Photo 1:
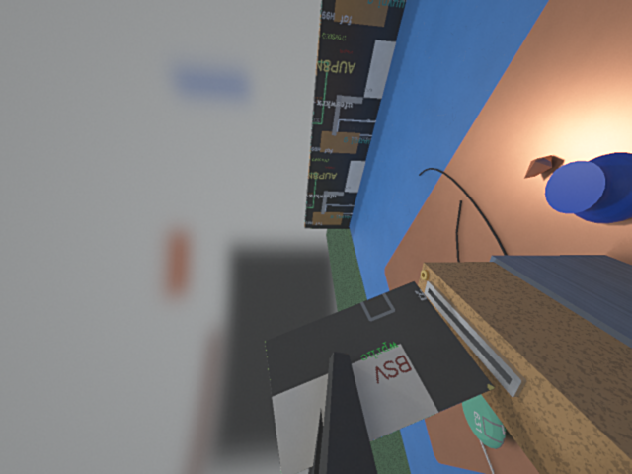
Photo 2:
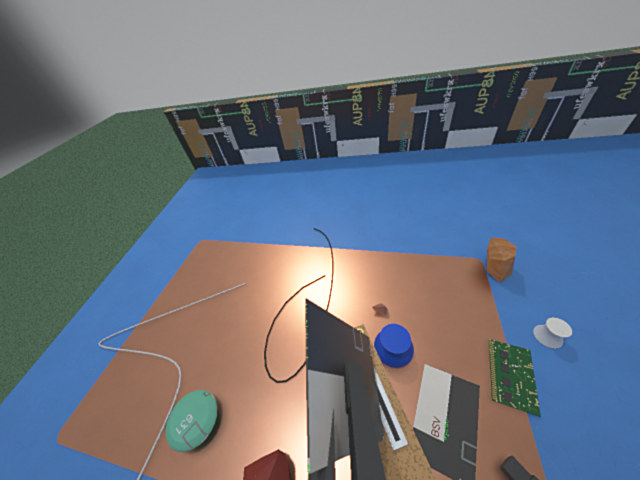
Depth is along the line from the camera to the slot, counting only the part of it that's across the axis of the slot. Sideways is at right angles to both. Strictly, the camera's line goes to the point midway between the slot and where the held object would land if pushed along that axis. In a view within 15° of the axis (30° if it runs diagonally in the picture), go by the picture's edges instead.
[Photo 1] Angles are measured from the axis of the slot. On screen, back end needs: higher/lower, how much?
Higher, 18.4°
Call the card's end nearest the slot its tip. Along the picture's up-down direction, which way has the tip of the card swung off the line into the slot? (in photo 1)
Upward
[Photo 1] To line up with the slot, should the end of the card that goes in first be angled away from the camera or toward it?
away
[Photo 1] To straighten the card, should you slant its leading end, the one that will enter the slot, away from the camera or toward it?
away
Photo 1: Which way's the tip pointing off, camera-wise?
Toward the camera.
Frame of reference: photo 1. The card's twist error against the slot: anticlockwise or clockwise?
The twist error is clockwise.
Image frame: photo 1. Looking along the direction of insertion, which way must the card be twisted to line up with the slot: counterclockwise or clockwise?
counterclockwise
